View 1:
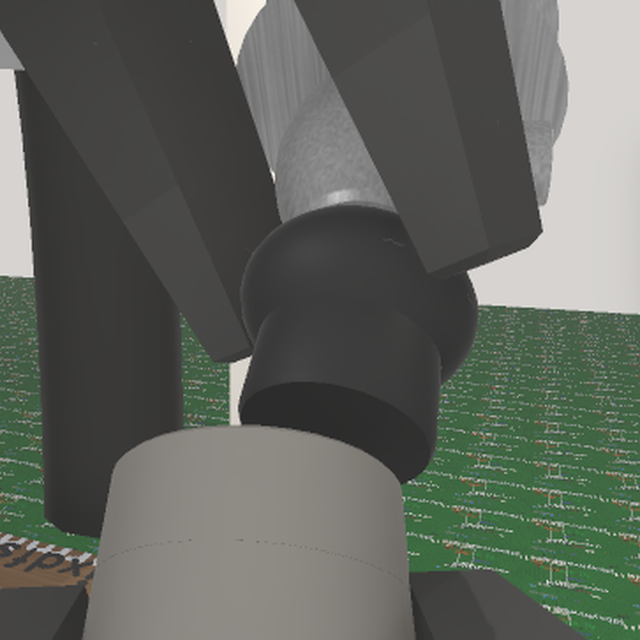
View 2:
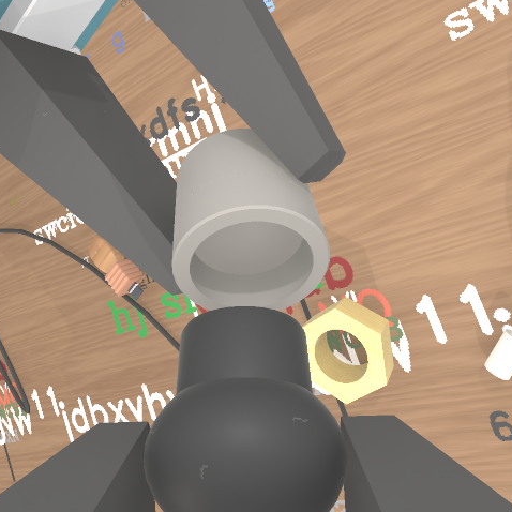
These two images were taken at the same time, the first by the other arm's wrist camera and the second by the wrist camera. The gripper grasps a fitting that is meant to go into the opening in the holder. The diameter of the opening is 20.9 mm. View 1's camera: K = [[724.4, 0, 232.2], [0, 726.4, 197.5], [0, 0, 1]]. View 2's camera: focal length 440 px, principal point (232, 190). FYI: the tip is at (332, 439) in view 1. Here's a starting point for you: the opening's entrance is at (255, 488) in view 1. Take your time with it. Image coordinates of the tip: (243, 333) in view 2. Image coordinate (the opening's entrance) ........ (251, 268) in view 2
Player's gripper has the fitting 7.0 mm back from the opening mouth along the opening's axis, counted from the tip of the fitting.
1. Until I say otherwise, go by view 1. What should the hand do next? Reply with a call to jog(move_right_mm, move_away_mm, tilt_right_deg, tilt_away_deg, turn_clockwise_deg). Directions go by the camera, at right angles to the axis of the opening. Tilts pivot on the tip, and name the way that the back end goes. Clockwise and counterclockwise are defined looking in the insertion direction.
jog(-7.4, -4.0, -11, -5, 0)
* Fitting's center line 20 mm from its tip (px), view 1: (357, 293)
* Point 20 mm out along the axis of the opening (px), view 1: (263, 309)
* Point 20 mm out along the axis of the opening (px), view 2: (267, 380)
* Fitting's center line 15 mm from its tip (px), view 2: (244, 434)
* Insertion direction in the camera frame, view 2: [-0.06, -0.60, 0.80]
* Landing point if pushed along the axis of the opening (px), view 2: (239, 300)
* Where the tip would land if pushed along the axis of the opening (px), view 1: (334, 508)
